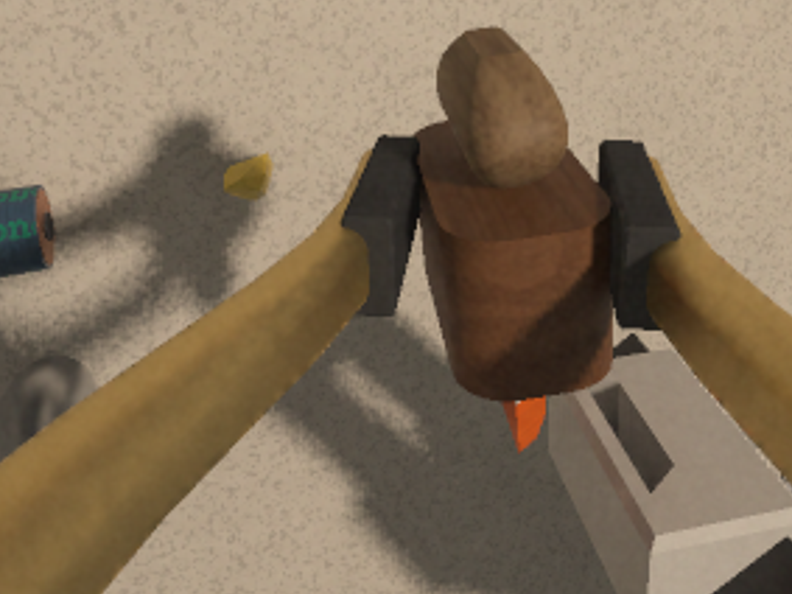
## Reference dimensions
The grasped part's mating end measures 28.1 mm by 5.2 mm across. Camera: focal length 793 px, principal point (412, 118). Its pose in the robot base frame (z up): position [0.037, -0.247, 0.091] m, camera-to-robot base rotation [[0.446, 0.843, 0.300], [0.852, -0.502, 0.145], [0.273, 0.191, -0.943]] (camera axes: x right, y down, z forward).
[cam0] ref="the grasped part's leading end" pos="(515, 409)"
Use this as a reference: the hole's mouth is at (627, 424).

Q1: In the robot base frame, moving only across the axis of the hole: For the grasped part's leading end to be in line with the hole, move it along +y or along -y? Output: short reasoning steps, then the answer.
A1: Move right ≈ 18.7 mm, along [0.39, 0.80, 0.46]
Move to the far side ≈ 8.5 mm, along [0.07, 0.47, -0.88]
y: 18.7 × 0.8 + 8.5 × 0.47 = 19.0 mm
Final answer: +y

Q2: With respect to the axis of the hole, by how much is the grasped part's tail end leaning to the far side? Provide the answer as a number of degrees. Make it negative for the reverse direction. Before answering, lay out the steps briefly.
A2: If it were straight, the grasped part would be seen about 50° from end-on
It's seen about 49° from end-on
Its tail end leans 50 - 49 = 1° to the near side, so its tip points to the far side
Final answer: -1

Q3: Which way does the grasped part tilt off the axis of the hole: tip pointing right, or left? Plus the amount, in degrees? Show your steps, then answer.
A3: Tip at (515, 409)
50 mm back along its center line: (496, 127)
If it were straight, that would be at (510, 125)
The difference has a component of 12.8 px left
At about 6.98 px/mm, that's 12.8 / 6.98 = 1.8 mm
Its tail end leans asin(1.8 / 50) = 2° that way, so its tip points right
Final answer: 2 degrees right

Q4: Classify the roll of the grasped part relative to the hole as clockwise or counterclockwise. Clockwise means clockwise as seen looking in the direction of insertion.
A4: clockwise

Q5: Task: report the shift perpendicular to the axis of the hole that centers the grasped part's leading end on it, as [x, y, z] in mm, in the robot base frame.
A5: [7.8, 19.0, 1.2]

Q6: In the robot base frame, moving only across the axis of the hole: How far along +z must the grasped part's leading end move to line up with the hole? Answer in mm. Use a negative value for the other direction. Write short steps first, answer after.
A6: Move right ≈ 18.7 mm, along [0.39, 0.80, 0.46]
Move to the far side ≈ 8.5 mm, along [0.07, 0.47, -0.88]
z: 18.7 × 0.46 + 8.5 × -0.88 = 1.1 mm
Final answer: 1.1

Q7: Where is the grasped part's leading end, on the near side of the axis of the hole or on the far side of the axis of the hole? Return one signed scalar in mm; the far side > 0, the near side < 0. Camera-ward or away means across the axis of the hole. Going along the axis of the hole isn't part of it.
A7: -8.5

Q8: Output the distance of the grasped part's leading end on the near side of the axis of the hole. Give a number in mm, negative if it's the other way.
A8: 8.5

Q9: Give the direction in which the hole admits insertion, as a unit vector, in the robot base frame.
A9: [0.92, -0.37, -0.12]

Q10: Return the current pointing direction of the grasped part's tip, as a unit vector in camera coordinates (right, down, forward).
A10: [0.10, 0.93, 0.35]

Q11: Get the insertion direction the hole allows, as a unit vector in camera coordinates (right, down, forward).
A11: [0.06, 0.94, 0.34]

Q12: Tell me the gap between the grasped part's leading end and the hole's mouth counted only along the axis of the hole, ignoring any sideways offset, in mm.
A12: 8.2

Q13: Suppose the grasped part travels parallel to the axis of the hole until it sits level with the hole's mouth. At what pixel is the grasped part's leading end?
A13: (515, 449)
